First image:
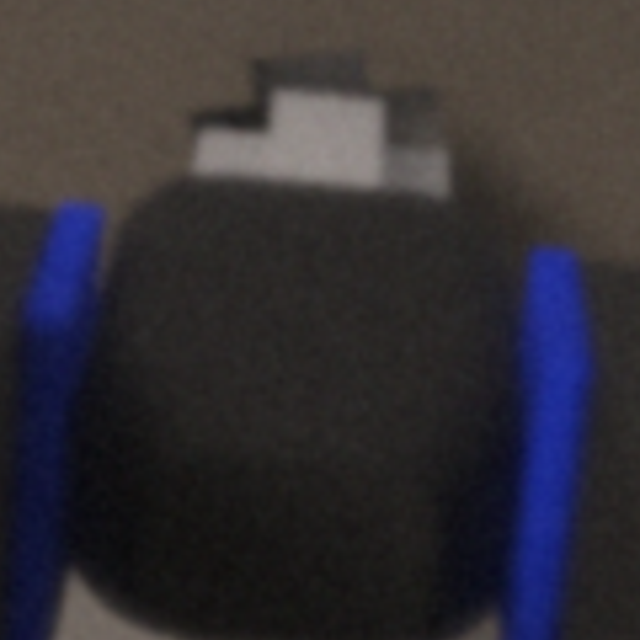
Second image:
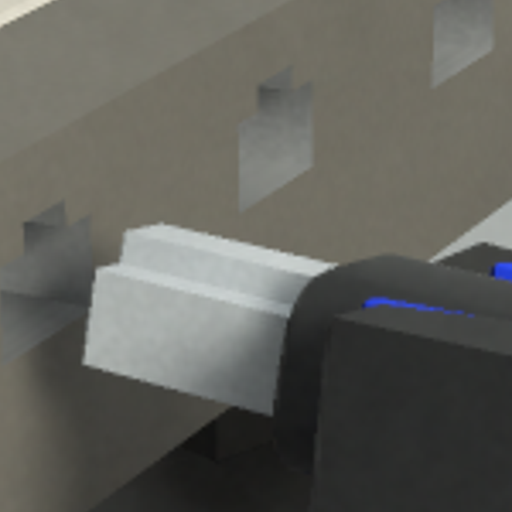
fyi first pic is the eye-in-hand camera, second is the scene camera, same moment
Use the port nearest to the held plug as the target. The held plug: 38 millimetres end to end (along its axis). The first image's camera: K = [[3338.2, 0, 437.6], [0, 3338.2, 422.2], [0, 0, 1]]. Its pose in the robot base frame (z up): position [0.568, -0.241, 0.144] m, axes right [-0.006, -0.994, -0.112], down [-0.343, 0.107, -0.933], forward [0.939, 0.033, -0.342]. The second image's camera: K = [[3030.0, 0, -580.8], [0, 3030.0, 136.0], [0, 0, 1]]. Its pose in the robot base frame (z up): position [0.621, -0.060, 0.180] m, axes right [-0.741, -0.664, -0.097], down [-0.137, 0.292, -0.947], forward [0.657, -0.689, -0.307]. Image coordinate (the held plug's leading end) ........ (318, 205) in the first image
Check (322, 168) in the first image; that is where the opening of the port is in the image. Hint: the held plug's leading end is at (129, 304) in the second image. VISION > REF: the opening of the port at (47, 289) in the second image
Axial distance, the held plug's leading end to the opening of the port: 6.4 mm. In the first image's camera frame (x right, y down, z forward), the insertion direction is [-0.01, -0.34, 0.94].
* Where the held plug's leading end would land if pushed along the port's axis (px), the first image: (322, 168)

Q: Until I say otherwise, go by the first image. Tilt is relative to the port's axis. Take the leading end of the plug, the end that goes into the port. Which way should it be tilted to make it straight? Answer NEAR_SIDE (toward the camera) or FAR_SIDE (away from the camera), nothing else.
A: FAR_SIDE

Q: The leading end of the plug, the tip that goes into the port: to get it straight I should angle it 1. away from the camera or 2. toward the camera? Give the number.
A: 1
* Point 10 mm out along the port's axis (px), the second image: (176, 314)
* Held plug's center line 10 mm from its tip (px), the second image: (263, 339)
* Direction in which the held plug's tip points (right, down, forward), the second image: [-0.74, -0.19, 0.64]
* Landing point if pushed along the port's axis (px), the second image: (47, 289)
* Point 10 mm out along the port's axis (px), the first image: (316, 227)

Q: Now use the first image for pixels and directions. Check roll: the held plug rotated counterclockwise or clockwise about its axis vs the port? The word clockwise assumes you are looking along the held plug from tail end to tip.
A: Clockwise

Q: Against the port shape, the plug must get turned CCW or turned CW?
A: CCW

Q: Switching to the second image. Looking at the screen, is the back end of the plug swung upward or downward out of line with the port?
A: downward
